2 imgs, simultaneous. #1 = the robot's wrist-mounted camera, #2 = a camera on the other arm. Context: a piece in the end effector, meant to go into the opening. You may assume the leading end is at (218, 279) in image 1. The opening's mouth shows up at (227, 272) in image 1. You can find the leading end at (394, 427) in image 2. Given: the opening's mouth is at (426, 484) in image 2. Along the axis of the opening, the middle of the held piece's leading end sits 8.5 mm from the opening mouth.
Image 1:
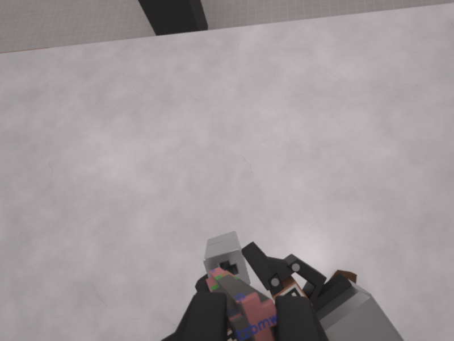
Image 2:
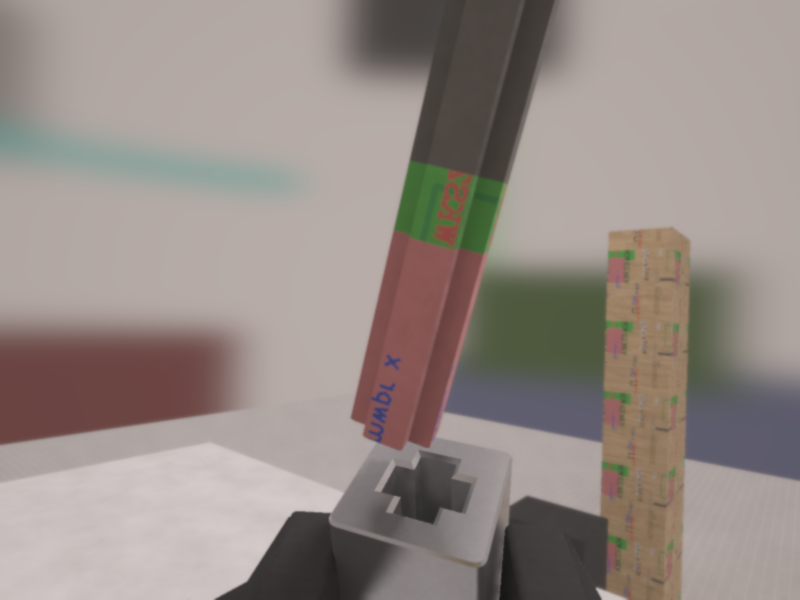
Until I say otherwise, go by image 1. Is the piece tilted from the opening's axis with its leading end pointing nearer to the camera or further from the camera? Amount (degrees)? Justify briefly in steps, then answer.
Leading end at (218, 279)
50 mm back along its center line: (233, 296)
If it were straight, that would be at (216, 336)
The difference has a component of 35.9 px nearer to the camera
At about 2.67 px/mm, that's 35.9 / 2.67 = 13.4 mm
Its back end leans asin(13.4 / 50) = 16° that way, so its leading end points further from the camera
Final answer: 16 degrees further

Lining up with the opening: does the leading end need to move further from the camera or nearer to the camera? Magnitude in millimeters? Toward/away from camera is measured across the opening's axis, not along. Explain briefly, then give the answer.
Image 1: leading end at (218, 279), opening at (227, 272)
Image 2: leading end at (394, 427), opening at (426, 484)
Let g be the gap along the axis, d the offset away from image 1's camera, and s the offset to the right in image 1
s ≈ -5.1 mm
In image 1 it looks 3.5 mm out along the axis: 0.36 g + 0.93 d + 0.04 s = 3.5
In image 2 it looks 7.9 mm out along the axis: 0.73 g - 0.56 d - 0.4 s = 7.9
Solving: g = 8.5 mm, d = 0.7 mm
Final answer: 0.7 mm nearer

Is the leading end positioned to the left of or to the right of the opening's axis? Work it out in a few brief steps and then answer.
Leading end at (218, 279), opening at (227, 272)
Gap along the axis ≈ 8.5 mm
Pushed straight in, it lands at (218, 273)
Its miss has a component of 8.9 px to the left
Scale that way ≈ 1.74 px/mm
Offset = 8.9 / 1.74 = 5.1 mm
Final answer: left

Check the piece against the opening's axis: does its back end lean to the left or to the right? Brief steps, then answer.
Leading end at (218, 279)
50 mm back along its center line: (233, 296)
If it were straight, that would be at (216, 336)
The difference has a component of 17.3 px to the right
At about 2.7 px/mm, that's 17.3 / 2.7 = 6.4 mm
Its back end leans asin(6.4 / 50) = 7° that way, so its leading end points to the left
Final answer: right

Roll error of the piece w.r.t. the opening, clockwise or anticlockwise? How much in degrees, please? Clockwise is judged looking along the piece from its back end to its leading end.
3 degrees anticlockwise

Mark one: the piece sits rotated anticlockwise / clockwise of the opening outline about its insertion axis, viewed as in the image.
anticlockwise
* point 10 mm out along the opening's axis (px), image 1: (227, 279)
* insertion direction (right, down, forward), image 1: [-0.02, -0.03, 1.00]
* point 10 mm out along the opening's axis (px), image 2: (425, 429)
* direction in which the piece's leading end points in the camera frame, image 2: [-0.23, 0.94, 0.25]
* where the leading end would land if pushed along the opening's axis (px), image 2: (397, 472)

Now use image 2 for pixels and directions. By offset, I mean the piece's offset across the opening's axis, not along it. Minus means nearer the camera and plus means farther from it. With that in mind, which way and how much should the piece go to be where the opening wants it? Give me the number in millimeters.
-2.6 mm

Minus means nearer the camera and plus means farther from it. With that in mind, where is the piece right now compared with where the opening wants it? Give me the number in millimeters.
+2.6 mm

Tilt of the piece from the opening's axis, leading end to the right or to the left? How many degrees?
15 degrees left
